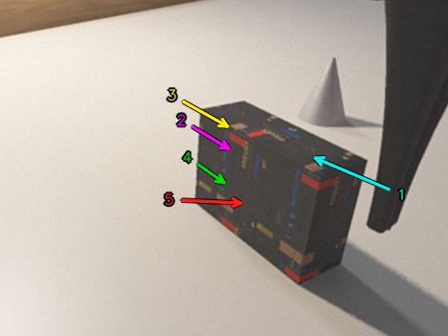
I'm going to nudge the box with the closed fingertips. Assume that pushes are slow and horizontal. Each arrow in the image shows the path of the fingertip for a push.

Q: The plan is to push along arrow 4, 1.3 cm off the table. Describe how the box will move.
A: It slides along with almost no turn.
